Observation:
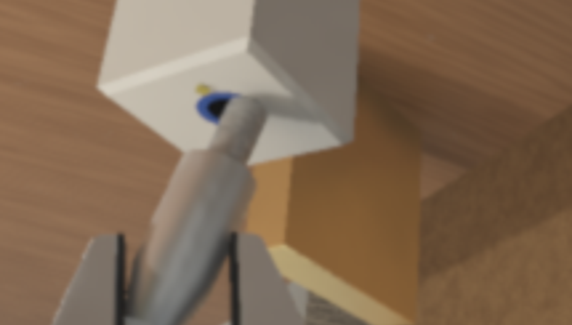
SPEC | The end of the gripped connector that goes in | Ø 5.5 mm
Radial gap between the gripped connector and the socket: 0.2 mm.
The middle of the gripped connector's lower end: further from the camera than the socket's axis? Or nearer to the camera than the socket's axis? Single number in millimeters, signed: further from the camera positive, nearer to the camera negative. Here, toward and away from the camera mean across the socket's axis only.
-2.8
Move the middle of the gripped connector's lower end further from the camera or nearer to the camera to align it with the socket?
further
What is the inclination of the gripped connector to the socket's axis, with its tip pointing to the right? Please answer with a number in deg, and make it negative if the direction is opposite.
15
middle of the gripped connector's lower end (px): (250, 105)
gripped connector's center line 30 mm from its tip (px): (158, 306)
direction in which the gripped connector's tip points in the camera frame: [0.38, -0.87, 0.32]
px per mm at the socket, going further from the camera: 3.9
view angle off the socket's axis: 58°
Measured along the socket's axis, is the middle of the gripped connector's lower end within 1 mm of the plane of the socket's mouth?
yes
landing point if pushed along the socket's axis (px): (250, 101)
